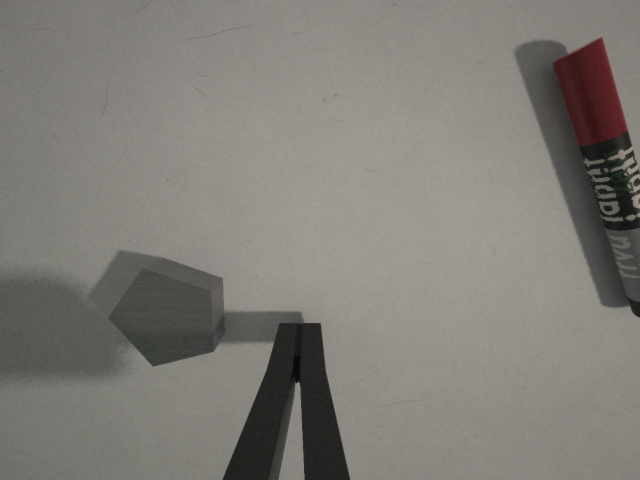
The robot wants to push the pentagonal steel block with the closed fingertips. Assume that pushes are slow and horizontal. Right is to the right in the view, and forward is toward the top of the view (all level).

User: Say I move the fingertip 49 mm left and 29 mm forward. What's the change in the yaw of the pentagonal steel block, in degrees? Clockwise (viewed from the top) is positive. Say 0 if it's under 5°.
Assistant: -13

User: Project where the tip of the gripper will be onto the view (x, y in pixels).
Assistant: [205, 286]

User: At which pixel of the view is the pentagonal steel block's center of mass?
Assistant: [174, 311]

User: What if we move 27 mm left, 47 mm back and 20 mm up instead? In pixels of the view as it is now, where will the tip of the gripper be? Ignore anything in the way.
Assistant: [246, 440]

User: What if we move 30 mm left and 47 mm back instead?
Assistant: [251, 408]
